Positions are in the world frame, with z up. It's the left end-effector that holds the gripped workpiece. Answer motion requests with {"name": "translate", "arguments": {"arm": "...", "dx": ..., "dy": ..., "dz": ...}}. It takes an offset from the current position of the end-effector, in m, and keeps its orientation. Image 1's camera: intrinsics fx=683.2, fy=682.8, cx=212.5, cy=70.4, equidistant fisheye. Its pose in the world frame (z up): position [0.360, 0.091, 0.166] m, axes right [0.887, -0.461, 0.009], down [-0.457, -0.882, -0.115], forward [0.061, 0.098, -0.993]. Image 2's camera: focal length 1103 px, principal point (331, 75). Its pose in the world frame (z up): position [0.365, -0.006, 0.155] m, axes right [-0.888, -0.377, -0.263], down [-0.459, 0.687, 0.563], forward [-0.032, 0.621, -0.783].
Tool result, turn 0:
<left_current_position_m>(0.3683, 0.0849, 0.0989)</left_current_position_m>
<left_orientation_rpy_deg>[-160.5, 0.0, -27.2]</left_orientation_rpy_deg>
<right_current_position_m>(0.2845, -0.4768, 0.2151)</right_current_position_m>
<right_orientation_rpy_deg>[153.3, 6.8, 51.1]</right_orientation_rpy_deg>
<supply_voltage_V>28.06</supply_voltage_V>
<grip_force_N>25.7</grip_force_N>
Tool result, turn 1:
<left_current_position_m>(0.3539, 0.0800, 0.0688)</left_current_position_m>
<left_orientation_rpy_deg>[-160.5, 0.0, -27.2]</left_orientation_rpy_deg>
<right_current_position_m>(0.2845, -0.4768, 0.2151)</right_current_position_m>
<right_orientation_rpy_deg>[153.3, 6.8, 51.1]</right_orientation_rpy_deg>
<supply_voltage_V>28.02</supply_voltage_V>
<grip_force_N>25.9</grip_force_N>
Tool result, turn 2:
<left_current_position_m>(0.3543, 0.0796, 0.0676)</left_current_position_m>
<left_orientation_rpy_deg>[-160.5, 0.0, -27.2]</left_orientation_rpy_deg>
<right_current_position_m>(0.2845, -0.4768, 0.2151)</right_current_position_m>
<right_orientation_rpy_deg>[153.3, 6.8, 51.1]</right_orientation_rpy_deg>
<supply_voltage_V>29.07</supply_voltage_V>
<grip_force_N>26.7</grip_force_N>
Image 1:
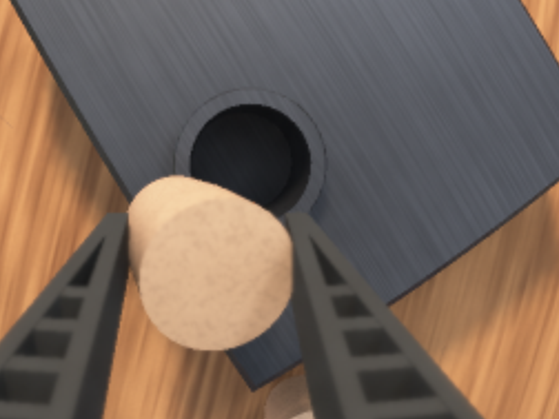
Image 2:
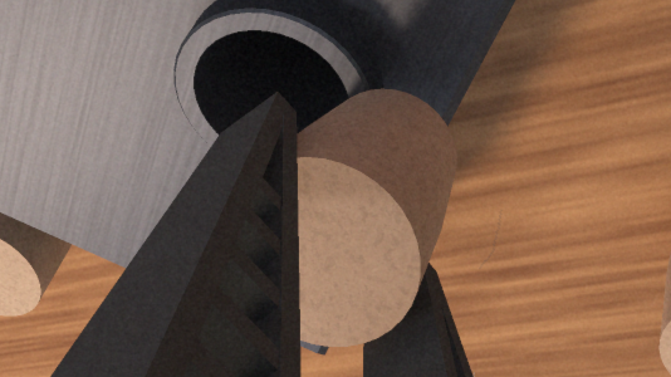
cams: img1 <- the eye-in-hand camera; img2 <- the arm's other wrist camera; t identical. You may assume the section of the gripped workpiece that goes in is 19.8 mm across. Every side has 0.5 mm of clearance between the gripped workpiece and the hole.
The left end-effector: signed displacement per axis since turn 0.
(-0.0140, -0.0053, -0.0313)
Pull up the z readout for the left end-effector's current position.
0.0676 m
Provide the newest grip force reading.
26.7 N
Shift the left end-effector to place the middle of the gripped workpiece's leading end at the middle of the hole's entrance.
{"name": "translate", "arguments": {"arm": "left", "dx": 0.0159, "dy": 0.0032, "dz": -0.0026}}
